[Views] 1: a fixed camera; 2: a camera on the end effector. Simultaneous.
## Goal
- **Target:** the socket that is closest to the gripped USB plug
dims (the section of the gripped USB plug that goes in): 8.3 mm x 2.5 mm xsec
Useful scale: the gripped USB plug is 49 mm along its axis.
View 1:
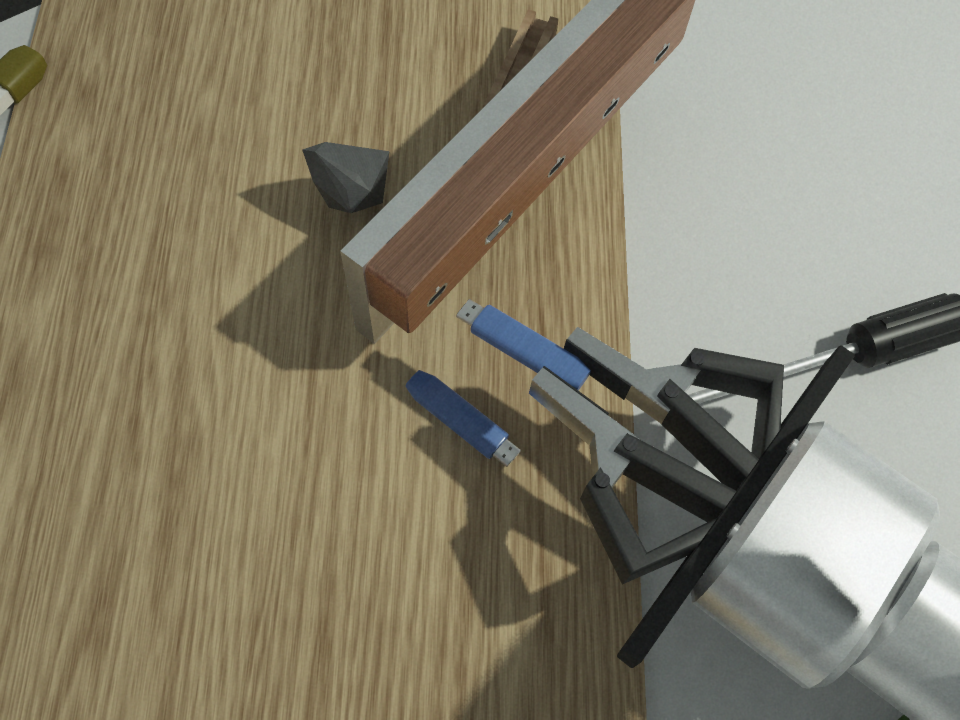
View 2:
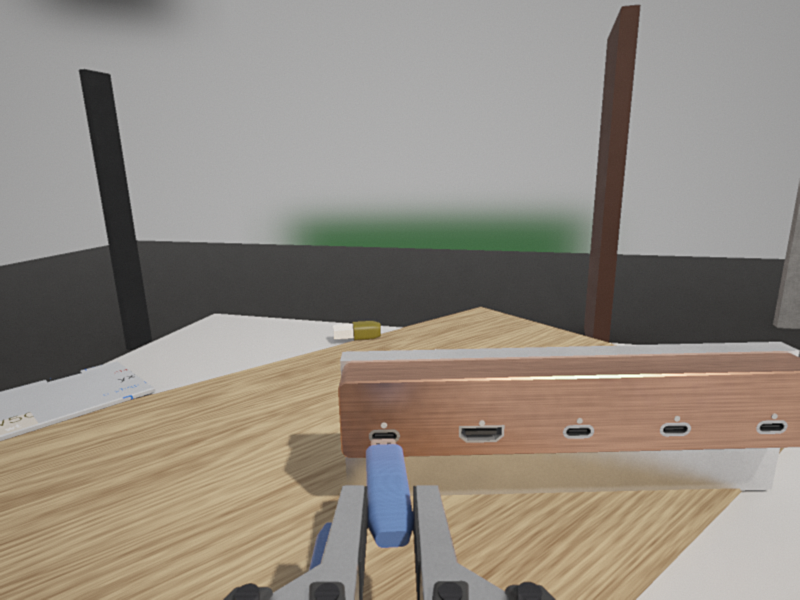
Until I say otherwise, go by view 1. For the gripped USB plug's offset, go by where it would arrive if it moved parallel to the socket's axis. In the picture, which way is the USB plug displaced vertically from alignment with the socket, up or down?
Up
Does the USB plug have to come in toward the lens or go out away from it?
out
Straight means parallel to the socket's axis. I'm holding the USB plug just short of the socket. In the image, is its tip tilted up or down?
Down
